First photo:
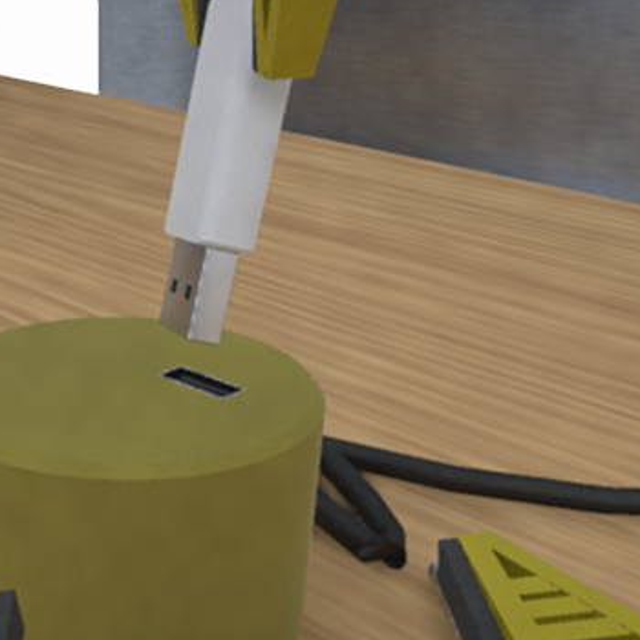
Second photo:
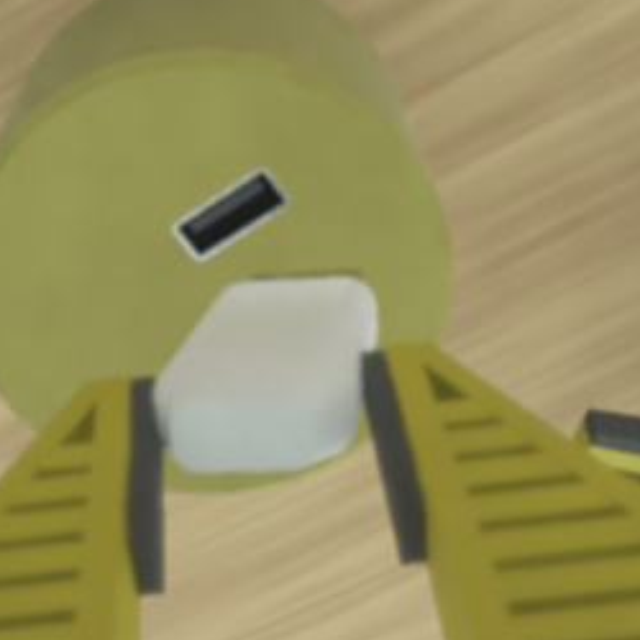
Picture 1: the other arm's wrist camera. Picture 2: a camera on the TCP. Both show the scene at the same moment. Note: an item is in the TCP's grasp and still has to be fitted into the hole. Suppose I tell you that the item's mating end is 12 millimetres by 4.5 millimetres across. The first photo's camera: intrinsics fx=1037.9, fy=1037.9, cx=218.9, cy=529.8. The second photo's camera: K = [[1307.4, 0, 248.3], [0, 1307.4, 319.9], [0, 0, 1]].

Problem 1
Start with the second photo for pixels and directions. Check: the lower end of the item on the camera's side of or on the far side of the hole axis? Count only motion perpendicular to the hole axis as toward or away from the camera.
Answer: far side
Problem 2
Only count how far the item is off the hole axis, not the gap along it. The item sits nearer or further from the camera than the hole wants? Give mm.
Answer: Further, 4.9 mm.
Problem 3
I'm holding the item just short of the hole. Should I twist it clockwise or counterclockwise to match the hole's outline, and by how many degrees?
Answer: Counterclockwise, 28.8 degrees.
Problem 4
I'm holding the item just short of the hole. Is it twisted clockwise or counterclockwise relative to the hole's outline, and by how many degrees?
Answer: Clockwise, 28.8 degrees.
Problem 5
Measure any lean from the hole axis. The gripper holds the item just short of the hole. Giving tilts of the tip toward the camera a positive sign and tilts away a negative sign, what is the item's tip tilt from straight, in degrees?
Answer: -13.4°
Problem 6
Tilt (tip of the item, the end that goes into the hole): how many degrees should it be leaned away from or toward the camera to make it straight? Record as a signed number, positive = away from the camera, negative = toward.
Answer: -13.4°
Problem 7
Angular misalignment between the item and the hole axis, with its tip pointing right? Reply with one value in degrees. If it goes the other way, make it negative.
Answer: 8.5
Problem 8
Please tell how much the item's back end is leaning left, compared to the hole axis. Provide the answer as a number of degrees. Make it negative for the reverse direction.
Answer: 8.5
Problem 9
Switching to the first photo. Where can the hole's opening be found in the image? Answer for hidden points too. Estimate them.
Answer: (201, 382)
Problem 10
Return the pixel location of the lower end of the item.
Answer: (187, 334)
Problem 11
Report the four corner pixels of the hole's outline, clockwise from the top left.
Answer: (159, 374), (181, 366), (243, 389), (222, 398)
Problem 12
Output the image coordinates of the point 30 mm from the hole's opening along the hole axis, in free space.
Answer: (210, 170)
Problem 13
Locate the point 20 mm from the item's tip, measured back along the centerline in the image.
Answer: (220, 180)
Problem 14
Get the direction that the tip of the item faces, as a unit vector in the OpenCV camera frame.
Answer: [-0.22, 0.93, 0.29]
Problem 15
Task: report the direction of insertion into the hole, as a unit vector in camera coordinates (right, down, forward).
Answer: [-0.05, 0.87, 0.50]
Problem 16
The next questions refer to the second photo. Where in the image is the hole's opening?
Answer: (230, 214)
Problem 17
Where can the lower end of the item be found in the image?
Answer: (309, 290)
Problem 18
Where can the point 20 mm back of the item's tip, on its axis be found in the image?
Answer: (286, 340)
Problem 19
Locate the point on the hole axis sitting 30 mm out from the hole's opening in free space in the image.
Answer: (230, 341)
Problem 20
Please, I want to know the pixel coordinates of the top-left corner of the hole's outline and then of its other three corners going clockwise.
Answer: (174, 227), (263, 169), (287, 202), (199, 258)
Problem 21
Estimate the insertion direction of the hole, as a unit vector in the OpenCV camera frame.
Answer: [-0.01, -0.47, 0.88]
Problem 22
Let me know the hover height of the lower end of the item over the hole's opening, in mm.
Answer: 10.5 mm
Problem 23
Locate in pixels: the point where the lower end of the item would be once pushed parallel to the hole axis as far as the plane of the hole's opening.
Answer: (304, 250)
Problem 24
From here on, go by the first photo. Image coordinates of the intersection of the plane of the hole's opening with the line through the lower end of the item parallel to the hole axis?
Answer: (185, 406)
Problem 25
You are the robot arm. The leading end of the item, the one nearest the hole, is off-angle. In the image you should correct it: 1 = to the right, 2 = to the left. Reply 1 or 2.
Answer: 1
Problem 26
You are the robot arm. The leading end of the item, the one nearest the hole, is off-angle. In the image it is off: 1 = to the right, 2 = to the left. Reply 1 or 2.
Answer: 2
